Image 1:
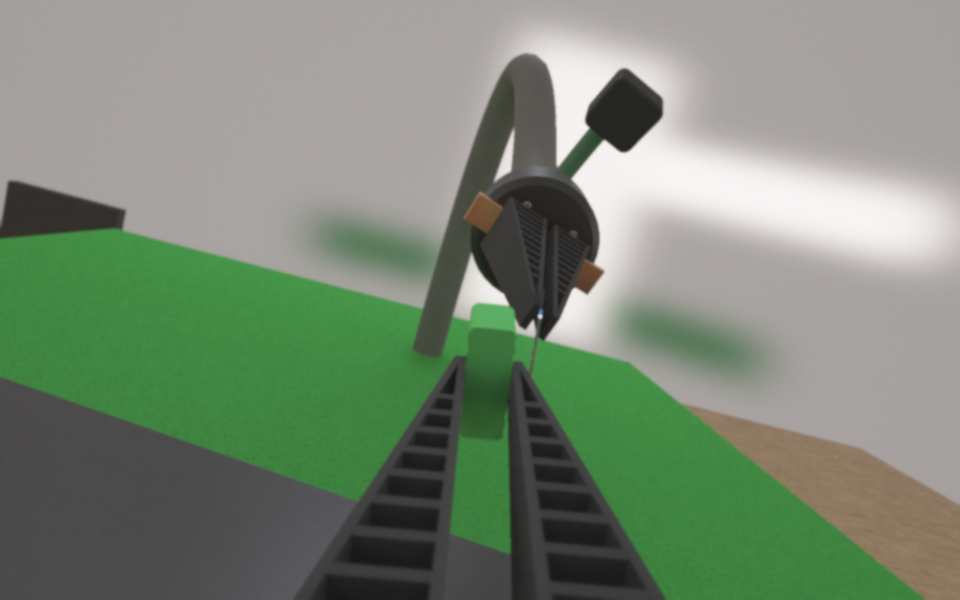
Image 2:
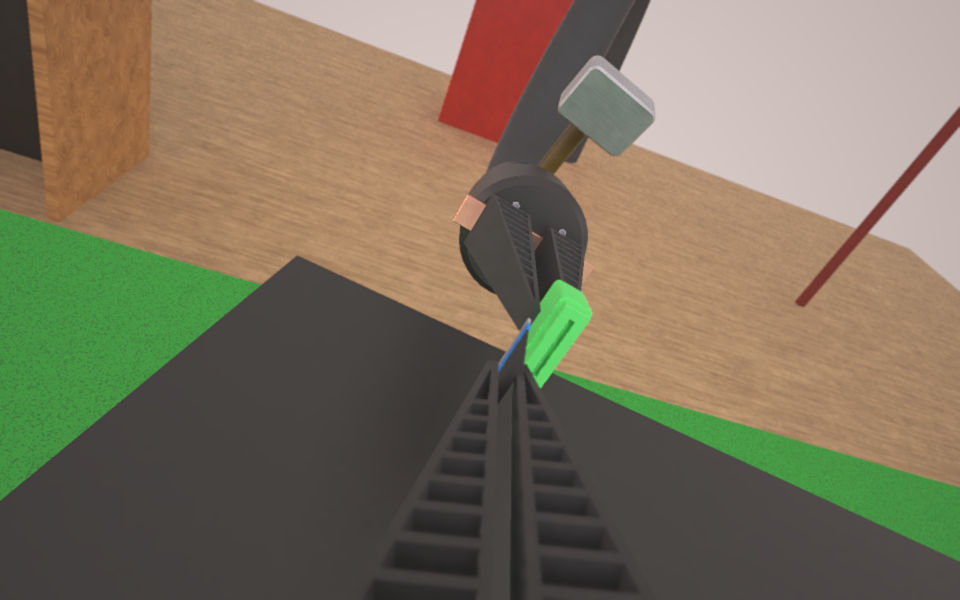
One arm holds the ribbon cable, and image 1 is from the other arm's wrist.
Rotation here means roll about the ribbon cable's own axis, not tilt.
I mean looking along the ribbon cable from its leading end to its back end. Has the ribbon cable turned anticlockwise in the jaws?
yes

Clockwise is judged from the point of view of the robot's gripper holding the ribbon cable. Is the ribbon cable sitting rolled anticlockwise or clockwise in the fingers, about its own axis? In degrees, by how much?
clockwise, 24.2°

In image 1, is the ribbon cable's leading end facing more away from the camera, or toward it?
toward
